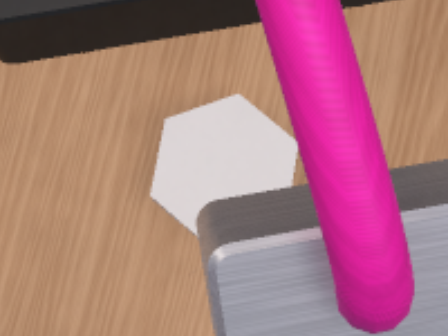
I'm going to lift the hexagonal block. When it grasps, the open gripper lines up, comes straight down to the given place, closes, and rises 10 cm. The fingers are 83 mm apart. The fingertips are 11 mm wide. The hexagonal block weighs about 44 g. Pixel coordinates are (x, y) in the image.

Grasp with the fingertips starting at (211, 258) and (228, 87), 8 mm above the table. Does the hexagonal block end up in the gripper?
Yes.
